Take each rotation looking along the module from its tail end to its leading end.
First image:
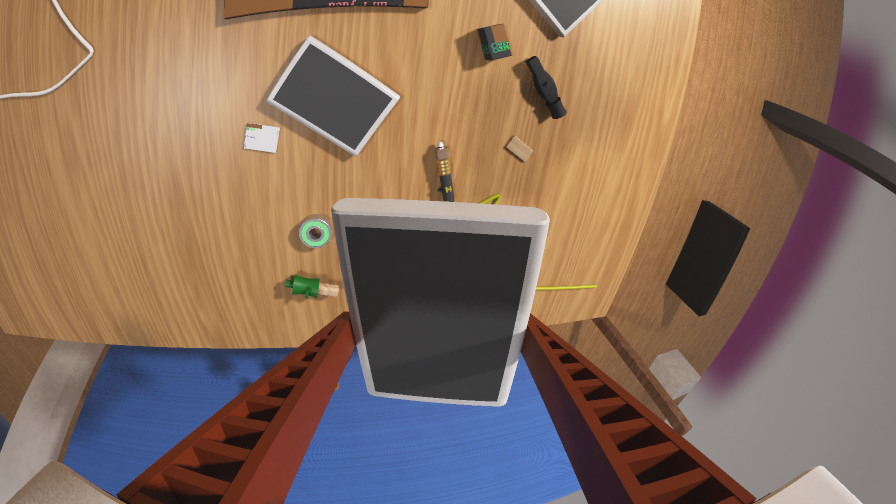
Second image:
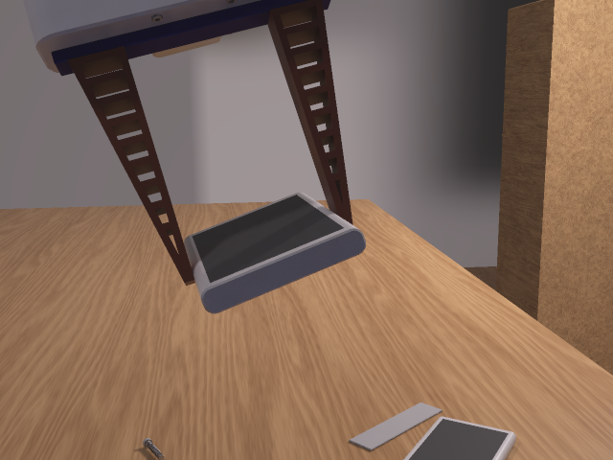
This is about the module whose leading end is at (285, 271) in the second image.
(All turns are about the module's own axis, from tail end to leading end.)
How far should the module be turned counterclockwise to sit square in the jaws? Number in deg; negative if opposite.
5
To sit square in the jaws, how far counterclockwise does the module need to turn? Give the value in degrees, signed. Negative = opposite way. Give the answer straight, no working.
5
